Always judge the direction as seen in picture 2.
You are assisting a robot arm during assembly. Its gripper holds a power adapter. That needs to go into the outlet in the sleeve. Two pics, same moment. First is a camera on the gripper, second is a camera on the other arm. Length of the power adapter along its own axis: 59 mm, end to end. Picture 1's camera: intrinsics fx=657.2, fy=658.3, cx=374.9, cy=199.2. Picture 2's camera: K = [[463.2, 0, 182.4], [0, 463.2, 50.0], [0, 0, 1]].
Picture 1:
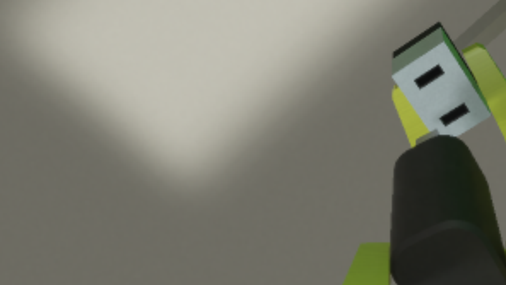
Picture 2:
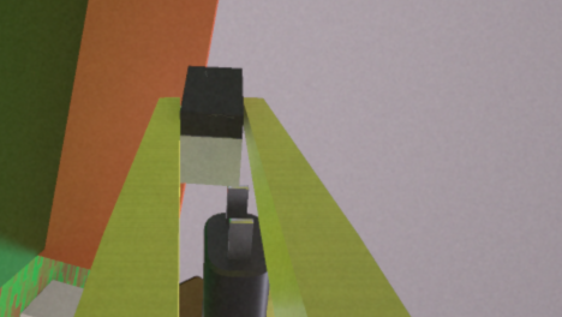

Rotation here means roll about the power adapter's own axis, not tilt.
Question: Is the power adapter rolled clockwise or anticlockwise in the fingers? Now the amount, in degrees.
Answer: clockwise, 28.8°
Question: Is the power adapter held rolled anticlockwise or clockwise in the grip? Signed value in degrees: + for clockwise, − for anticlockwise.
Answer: 28.8
